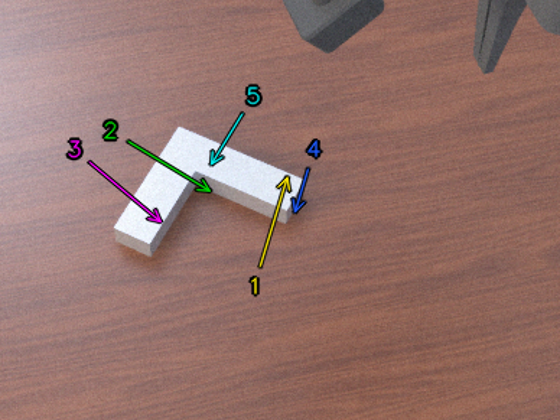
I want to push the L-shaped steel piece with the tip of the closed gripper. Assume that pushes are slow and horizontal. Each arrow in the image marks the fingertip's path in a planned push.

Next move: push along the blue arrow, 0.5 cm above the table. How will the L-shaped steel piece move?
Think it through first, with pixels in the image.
The push goes from (308, 168) to (295, 211).
In the image, it goes mostly down.
The center of mass is at (201, 187).
The push's line passes right of the center of mass.
Pushing down, right of the center of mass, turns it clockwise.
Answer: It slides, and turns clockwise by about 15° (seen from above).
